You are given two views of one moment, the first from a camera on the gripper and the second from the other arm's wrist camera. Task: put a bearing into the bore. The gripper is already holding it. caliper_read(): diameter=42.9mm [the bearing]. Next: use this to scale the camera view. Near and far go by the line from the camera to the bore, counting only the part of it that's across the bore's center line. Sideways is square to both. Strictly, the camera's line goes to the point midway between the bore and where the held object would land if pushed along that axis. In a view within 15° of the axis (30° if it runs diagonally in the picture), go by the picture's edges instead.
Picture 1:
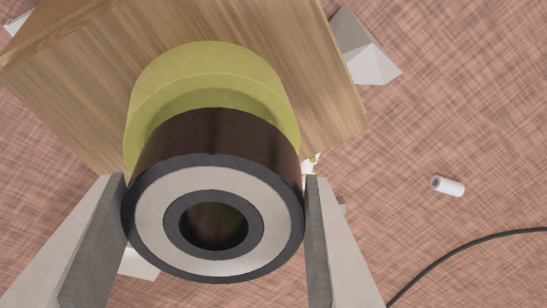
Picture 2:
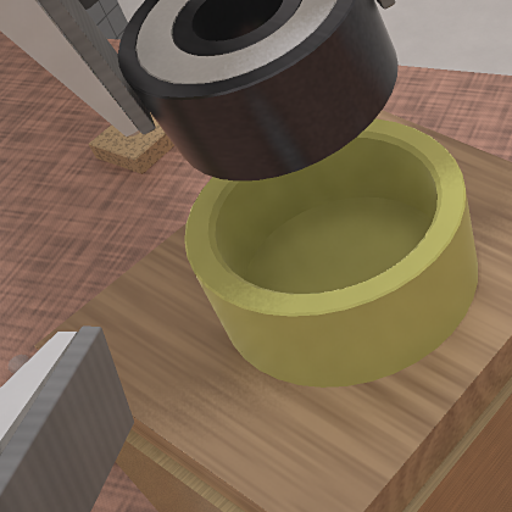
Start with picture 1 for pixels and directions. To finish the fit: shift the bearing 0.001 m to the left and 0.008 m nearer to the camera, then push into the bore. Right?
Not yet. That move goes the wrong way. Swing the bearing's back end 9° to the right, pivoting on its leading end. Move the bearing 0.001 m to the left and 0.008 m further from the camera. Then guide it straight in.

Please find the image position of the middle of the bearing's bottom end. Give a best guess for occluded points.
(220, 176)

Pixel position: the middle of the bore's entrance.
(214, 152)

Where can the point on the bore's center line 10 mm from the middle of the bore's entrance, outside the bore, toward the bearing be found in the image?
(217, 172)

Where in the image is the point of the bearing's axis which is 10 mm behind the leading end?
(217, 202)

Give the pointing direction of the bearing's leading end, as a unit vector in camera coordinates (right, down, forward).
[-0.01, -0.60, 0.80]

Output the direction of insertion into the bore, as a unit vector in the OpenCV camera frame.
[-0.17, -0.59, 0.79]

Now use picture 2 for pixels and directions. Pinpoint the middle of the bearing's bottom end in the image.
(286, 93)

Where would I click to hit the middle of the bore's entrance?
(325, 205)

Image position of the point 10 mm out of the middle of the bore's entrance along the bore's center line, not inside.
(312, 166)

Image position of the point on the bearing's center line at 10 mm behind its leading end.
(261, 49)

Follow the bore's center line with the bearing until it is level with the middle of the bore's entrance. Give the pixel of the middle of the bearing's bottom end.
(315, 181)

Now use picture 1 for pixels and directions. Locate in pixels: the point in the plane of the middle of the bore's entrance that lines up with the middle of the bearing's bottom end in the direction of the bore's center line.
(215, 131)
